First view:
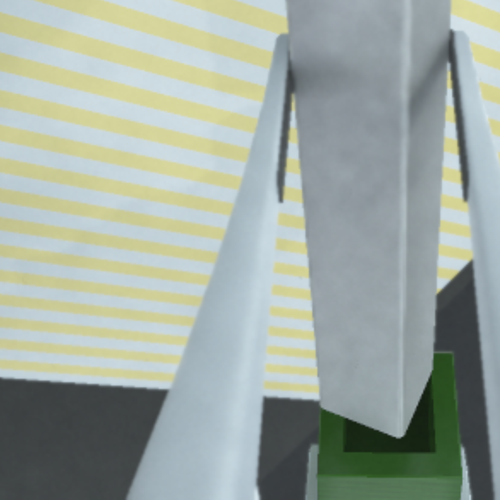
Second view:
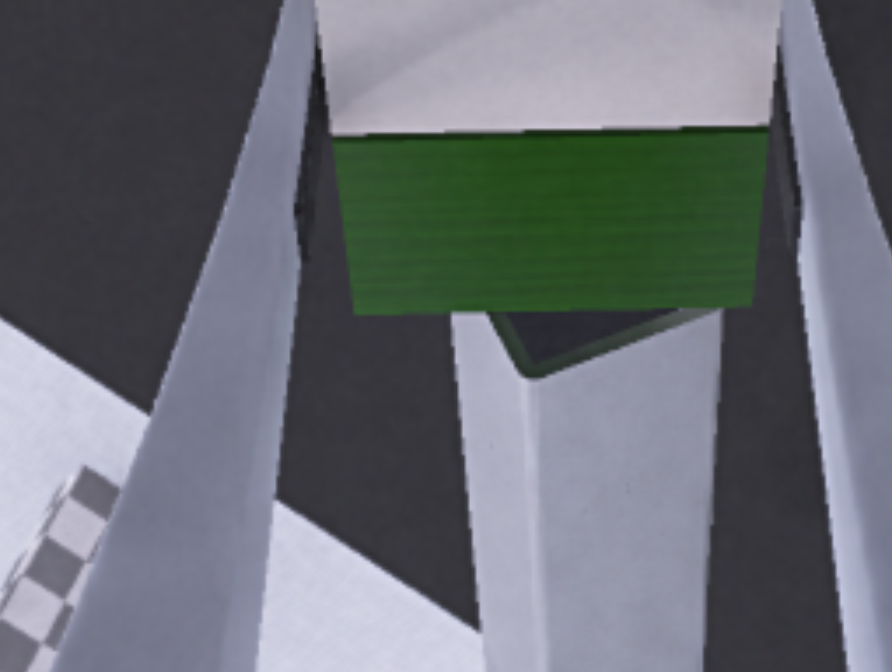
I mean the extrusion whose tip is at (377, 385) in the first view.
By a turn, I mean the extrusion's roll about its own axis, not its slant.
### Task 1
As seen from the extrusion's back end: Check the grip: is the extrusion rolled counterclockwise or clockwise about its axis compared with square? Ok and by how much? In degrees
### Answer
Clockwise, 23°
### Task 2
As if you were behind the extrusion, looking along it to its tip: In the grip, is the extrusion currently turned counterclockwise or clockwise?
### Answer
Clockwise
